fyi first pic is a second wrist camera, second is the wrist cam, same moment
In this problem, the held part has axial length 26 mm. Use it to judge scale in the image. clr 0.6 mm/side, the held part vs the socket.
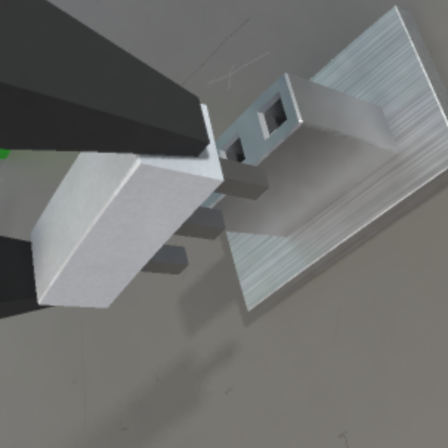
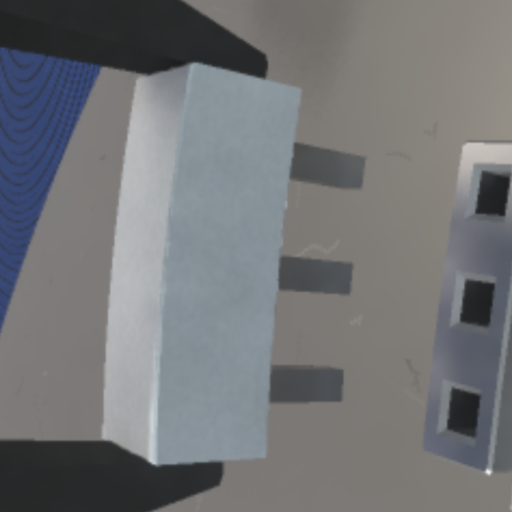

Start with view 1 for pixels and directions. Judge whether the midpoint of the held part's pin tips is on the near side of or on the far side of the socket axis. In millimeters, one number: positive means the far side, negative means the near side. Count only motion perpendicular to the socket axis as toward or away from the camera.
-8.6

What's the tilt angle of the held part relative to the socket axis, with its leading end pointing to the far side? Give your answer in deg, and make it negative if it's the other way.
-1

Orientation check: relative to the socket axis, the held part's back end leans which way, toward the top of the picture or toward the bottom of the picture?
Up

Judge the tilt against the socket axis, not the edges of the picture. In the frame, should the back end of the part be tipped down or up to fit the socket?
down

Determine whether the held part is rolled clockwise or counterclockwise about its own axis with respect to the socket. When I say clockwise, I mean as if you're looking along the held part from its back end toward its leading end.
Counterclockwise

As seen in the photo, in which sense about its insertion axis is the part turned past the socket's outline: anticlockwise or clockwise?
anticlockwise
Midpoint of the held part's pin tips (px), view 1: (217, 224)
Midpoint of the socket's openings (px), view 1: (231, 154)
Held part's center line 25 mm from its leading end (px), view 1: (81, 204)
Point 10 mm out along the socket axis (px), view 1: (186, 145)
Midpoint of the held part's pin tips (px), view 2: (342, 278)
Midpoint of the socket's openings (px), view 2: (472, 302)
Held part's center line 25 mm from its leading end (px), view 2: (147, 261)
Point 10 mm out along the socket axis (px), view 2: (400, 295)
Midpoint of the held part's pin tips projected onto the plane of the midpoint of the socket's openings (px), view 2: (388, 283)
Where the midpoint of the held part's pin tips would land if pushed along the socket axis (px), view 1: (249, 228)
